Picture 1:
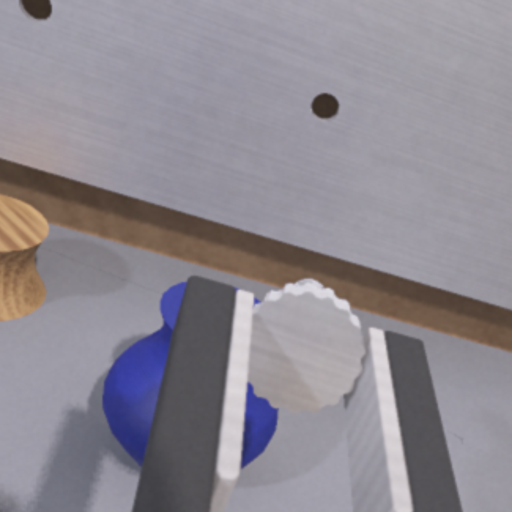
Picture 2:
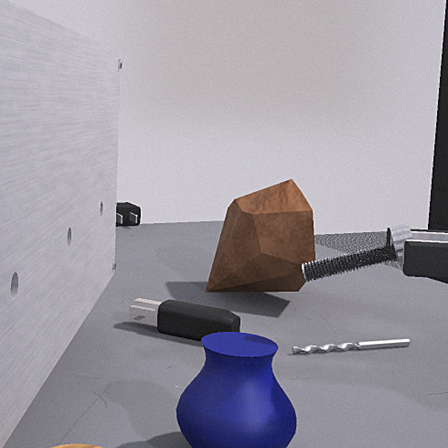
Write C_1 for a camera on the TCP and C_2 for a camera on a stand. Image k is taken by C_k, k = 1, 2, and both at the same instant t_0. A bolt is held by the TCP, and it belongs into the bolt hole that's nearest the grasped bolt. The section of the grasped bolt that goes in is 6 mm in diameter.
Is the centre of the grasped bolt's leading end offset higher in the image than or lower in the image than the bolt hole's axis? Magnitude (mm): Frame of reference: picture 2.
6.6 mm lower

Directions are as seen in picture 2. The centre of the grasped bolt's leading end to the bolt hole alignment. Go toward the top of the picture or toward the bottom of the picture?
up

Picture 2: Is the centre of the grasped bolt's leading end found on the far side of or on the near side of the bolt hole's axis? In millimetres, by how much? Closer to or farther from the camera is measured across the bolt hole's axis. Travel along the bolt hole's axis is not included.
1.9 mm to the near side

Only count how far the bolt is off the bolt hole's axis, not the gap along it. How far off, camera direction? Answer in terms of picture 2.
1.9 mm too close to the camera.

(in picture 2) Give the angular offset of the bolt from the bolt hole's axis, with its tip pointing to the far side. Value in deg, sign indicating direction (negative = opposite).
13

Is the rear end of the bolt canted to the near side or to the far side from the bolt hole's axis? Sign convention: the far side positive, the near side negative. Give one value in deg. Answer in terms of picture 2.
-13

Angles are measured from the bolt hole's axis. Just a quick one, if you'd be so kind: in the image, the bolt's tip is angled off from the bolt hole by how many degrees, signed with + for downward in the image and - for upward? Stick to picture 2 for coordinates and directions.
+17°

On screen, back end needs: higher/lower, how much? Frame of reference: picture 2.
Lower, 17°
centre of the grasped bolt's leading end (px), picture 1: [308, 297]
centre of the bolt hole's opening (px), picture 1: [325, 107]
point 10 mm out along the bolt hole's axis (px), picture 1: [326, 123]
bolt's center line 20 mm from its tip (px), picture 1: [304, 328]
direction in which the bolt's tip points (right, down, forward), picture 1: [-0.04, -0.29, 0.96]
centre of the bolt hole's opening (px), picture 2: [69, 237]
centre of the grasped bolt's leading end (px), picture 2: [304, 273]
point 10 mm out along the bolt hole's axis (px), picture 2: [100, 239]
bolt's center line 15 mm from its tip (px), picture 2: [355, 261]
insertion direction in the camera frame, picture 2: [-0.98, -0.05, 0.17]
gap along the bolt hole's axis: 73.0 mm
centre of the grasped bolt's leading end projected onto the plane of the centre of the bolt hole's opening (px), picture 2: [66, 258]
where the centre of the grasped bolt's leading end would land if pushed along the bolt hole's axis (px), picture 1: [303, 127]
